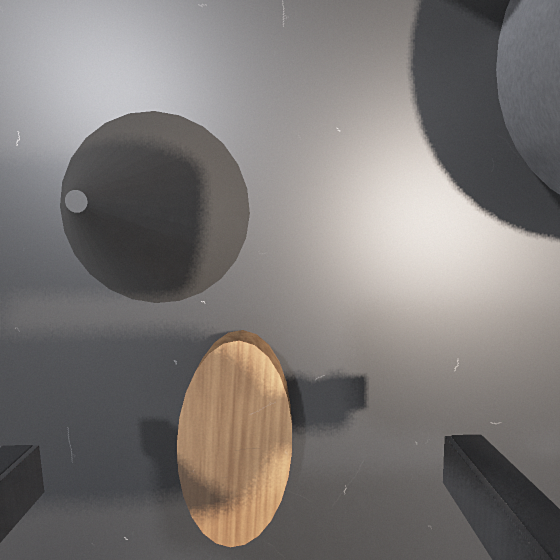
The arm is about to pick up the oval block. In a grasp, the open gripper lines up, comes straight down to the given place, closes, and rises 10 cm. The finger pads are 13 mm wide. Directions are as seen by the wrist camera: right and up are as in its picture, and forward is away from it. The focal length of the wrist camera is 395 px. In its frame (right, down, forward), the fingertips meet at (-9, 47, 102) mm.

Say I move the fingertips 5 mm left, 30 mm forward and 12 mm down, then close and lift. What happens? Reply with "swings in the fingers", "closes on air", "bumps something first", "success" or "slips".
closes on air

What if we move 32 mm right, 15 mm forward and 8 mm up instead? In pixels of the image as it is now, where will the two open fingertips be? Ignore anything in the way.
(183, 417) and (532, 408)

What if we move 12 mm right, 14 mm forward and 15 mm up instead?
(112, 395) and (463, 387)

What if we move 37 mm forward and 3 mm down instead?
(106, 427) and (399, 420)

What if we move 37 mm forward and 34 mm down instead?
(105, 514) and (398, 507)

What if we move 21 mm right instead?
(124, 468) and (524, 458)
